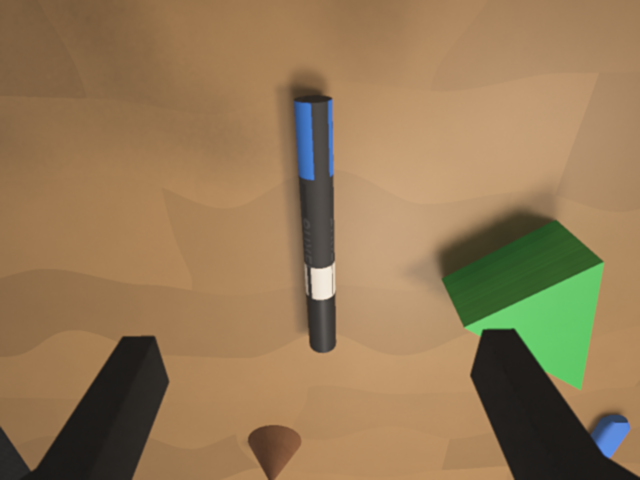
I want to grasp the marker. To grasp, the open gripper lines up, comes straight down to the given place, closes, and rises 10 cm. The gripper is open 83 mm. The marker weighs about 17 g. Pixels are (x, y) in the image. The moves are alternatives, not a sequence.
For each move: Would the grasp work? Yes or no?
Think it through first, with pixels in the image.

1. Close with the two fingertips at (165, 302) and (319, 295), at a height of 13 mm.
Way in: a finger hits the marker at (321, 311).
Answer: No

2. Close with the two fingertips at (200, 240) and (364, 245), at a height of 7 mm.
Way in: clear.
The fingers overlap it by 9 mm from their tips.
Width at the pads: 15 mm
Once gripped, the pads press on it head-on.
Weight: about 17 g
Center of mass: (318, 243), 1 mm horizontally from the middle of where it's gripped
The pads can hold that.
Answer: Yes

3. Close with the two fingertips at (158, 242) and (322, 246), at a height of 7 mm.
Way in: a finger hits the marker at (321, 269).
Answer: No
